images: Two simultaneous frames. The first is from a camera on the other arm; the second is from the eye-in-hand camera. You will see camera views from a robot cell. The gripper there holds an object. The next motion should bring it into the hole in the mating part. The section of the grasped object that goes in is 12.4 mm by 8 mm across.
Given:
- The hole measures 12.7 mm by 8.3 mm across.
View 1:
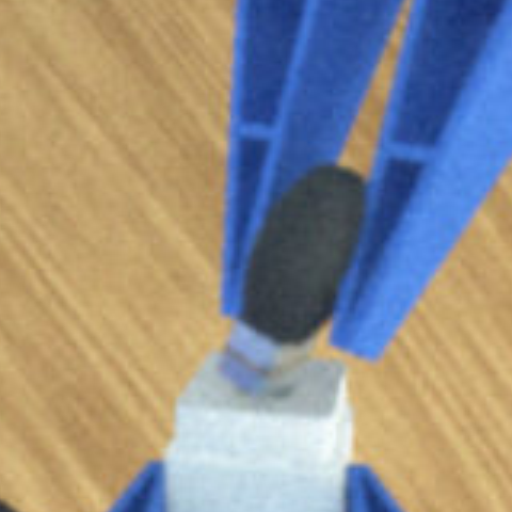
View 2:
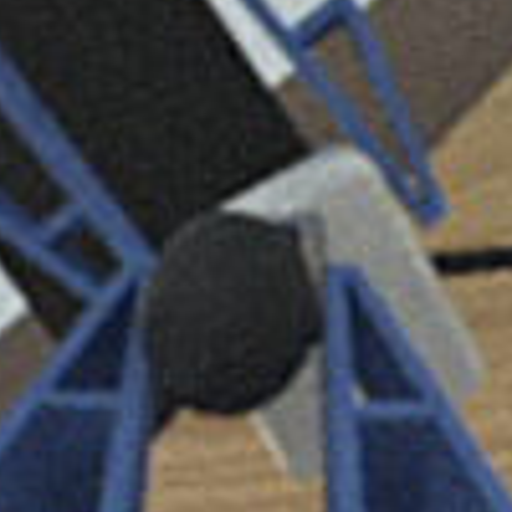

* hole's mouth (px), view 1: (267, 381)
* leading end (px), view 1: (258, 373)
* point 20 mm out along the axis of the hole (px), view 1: (272, 246)
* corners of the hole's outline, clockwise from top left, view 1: (246, 365), (300, 370), (289, 399), (231, 393)
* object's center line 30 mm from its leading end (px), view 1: (340, 177)
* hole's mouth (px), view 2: (331, 332)
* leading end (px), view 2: (297, 272)
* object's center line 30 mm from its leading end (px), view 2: (178, 345)
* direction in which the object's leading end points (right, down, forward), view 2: [0.37, -0.16, 0.91]
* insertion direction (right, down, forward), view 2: [0.03, -0.11, 0.99]
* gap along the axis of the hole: 3.8 mm
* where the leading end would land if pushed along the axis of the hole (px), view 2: (296, 267)
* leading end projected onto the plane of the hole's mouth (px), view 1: (257, 399)
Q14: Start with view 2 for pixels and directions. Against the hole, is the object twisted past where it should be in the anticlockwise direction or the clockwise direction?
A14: clockwise
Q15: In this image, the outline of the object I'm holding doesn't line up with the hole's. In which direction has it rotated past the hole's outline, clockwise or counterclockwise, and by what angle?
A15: Clockwise, 21°.
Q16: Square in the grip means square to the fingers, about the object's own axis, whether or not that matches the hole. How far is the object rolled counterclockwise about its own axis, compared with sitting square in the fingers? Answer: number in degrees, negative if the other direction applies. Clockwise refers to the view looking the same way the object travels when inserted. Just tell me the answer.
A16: 11
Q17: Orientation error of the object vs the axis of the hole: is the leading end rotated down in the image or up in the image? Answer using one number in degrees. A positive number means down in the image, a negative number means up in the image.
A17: -3
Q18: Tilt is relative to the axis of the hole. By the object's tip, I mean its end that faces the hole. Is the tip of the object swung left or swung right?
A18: It's swung right.
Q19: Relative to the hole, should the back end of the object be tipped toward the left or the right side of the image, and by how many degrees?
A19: Toward the right side, 20 degrees
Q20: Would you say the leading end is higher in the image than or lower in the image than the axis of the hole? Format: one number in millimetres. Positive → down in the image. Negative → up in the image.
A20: -6.7
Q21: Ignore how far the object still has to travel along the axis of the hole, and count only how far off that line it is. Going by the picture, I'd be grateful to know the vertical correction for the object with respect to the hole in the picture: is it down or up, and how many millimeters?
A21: Down, 6.7 mm
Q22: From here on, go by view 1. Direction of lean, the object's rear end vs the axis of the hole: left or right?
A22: right
